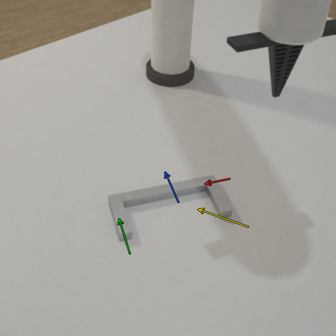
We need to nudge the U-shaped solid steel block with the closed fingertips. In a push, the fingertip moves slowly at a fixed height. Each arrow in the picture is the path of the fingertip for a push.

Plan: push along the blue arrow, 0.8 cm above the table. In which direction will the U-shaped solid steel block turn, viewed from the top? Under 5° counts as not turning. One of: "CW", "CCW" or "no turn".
CCW
